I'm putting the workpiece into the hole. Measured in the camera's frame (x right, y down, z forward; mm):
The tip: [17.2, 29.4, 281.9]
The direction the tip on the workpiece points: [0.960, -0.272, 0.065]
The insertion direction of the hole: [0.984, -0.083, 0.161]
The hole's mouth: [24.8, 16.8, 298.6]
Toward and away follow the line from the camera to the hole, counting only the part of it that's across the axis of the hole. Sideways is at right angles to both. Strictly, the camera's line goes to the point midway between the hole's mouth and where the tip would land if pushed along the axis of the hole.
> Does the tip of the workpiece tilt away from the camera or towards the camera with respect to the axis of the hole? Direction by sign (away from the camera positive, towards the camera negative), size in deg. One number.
-6

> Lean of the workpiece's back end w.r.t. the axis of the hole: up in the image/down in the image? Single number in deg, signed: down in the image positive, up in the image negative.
10

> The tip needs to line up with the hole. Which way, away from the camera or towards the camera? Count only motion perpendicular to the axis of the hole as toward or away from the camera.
away

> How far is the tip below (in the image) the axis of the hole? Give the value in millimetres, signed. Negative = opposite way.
13.1
